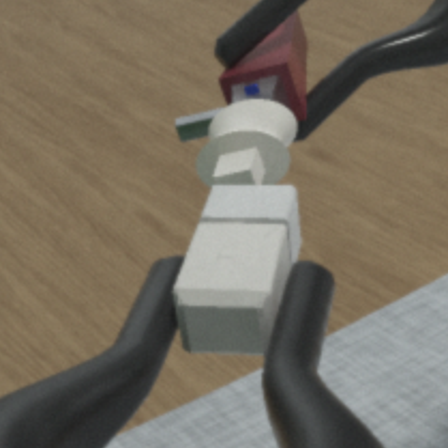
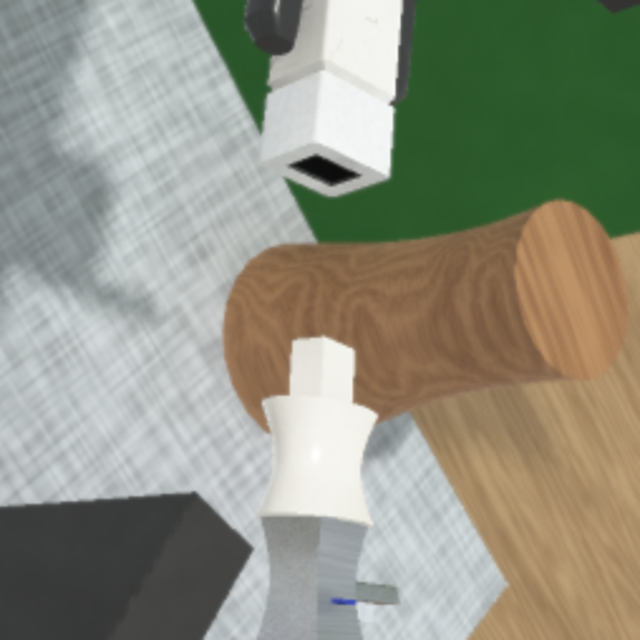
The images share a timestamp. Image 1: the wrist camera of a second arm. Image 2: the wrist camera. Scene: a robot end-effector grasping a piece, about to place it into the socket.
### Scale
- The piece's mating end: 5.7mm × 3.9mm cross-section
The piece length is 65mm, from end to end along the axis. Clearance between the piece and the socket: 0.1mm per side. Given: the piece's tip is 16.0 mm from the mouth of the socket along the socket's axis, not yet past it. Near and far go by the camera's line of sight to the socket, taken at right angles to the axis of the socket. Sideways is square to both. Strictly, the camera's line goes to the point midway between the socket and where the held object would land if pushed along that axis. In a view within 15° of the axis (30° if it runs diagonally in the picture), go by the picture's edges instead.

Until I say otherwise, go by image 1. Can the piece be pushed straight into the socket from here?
Not yet. Tilt the piece's rear end 2° to the near side, pivoting on its tip. Roll it 13° counterclockwise, as seen from its rear end. Shift the piece 4 mm right and 6 mm to the near side. Then guide it straight in.

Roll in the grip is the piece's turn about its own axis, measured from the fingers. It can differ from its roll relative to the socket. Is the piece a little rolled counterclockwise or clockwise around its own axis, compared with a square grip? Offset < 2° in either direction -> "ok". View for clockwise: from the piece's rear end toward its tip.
Counterclockwise

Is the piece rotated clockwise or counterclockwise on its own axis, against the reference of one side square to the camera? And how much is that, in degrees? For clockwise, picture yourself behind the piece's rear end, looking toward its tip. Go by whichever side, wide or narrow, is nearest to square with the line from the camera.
Clockwise, 34°
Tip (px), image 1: (236, 184)
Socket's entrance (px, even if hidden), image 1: (256, 215)
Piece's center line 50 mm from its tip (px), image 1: (275, 56)
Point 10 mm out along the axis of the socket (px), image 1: (268, 177)
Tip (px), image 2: (323, 344)
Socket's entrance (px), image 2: (324, 170)
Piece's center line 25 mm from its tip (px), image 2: (312, 591)
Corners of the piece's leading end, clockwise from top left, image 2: (292, 339), (324, 336), (354, 349), (323, 352)
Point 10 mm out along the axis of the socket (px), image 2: (316, 264)
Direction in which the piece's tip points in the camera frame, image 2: [0.00, -0.96, 0.30]
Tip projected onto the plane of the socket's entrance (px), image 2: (334, 200)
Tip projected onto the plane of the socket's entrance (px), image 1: (215, 245)
